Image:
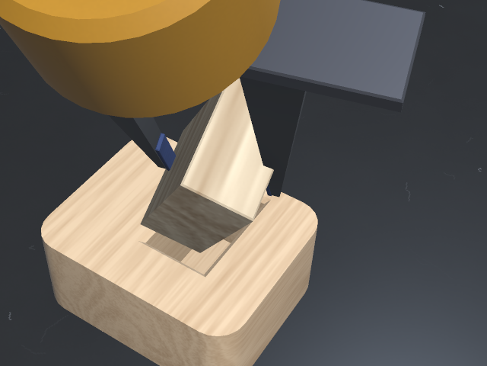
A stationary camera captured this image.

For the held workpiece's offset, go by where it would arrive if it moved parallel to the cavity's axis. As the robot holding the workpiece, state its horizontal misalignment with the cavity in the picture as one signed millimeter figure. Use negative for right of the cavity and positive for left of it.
+5.9 mm

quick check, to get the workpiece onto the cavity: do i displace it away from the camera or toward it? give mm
toward the camera, 1.5 mm

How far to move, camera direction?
1.5 mm toward the camera.

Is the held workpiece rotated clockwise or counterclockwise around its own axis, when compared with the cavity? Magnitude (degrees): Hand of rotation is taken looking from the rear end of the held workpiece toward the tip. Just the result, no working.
15° counterclockwise

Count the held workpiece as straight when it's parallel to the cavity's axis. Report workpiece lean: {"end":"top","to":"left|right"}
{"end":"top","to":"right"}

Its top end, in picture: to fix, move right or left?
left

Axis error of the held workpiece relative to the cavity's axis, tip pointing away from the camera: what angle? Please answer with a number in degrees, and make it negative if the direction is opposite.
30

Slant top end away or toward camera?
away
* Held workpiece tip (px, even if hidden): (191, 191)
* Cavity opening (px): (206, 219)
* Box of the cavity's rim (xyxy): [145, 173, 264, 271]
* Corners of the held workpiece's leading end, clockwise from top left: (183, 133), (237, 160), (199, 251), (141, 223)
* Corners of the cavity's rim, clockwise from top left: (208, 173), (264, 200), (204, 271), (145, 239)
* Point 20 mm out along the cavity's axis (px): (206, 184)
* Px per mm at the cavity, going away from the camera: 1.9
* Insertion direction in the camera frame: [-0.04, 0.69, 0.72]
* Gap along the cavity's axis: 14.9 mm
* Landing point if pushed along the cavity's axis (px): (191, 216)
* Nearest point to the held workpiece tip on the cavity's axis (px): (206, 194)
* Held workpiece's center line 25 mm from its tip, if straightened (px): (190, 144)
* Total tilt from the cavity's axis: 33°
